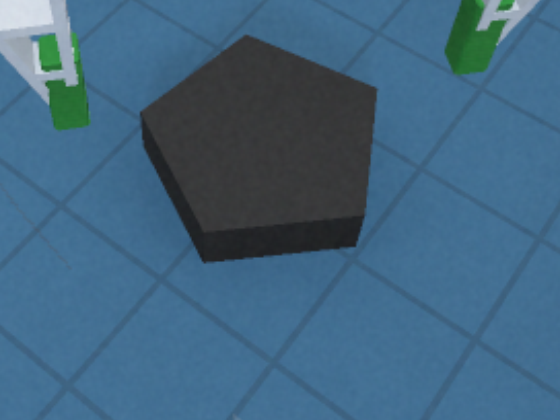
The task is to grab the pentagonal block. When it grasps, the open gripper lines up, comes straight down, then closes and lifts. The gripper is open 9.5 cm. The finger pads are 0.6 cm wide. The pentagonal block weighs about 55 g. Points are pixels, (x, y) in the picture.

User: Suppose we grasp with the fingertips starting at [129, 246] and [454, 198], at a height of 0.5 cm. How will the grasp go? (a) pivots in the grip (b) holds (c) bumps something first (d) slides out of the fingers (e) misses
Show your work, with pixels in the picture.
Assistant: Way in: clear.
The fingers overlap it by 1.4 cm from their tips.
Width at the pads: 4.9 cm
Once gripped, the pads press on it about 20° from head-on.
Weight: about 55 g
Center of mass: [264, 149], 2.3 cm horizontally from the middle of where it's gripped
The pads can hold that.
Answer: b
